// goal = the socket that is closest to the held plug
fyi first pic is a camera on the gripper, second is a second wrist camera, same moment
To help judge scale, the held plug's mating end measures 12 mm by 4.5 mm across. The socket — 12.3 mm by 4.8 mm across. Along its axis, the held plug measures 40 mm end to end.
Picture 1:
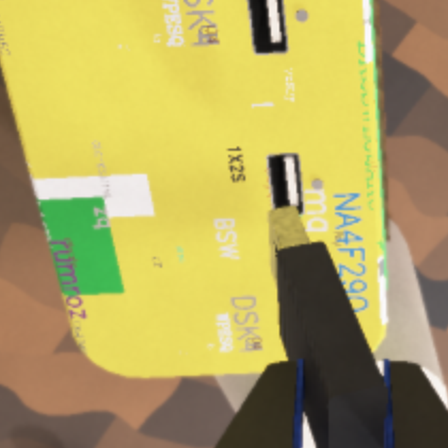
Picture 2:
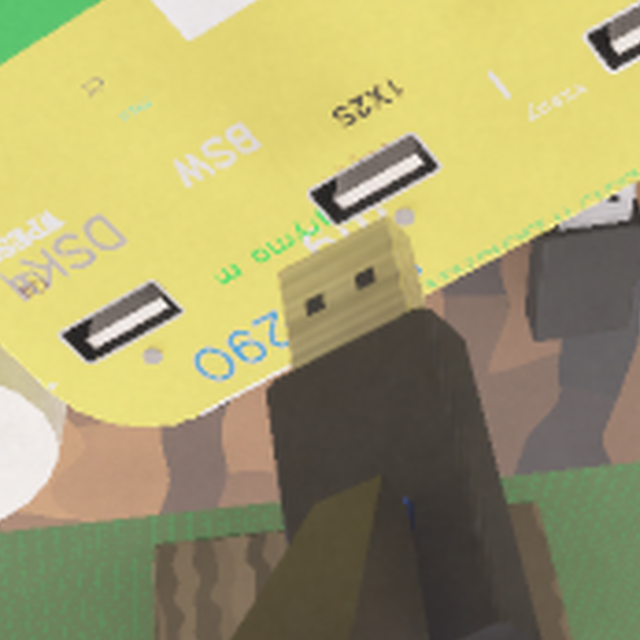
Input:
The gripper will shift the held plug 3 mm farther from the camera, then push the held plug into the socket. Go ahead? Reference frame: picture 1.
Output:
No. That move goes the wrong way. Tilt the held plug's tail end 16 deg left and 4 deg farther from the camera, pivoting on its leading end. Roll it 3 deg counterclockwise, as seen from its tail end. Shift the held plug 3 mm closer to the camera. Then guide it straight in.
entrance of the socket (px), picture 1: (286, 185)
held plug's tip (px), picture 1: (282, 237)
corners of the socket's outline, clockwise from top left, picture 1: (267, 155), (297, 154), (303, 213), (275, 214)
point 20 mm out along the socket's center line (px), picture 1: (278, 270)
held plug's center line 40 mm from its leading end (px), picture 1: (357, 439)
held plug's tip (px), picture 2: (343, 253)
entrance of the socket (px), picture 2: (373, 180)
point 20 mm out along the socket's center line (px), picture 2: (369, 318)
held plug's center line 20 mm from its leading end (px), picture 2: (380, 441)
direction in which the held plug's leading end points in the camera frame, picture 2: [-0.19, -0.64, 0.74]
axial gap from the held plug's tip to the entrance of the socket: 9 mm
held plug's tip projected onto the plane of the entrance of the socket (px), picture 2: (346, 192)
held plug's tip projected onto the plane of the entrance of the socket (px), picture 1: (285, 199)

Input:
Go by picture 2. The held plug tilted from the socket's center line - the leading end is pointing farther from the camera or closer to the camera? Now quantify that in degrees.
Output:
closer, 12 deg

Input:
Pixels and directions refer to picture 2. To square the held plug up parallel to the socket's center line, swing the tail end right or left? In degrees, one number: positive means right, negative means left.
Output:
-11

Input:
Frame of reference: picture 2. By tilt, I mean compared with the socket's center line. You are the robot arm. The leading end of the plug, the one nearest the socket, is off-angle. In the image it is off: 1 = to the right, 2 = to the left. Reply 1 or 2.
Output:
2
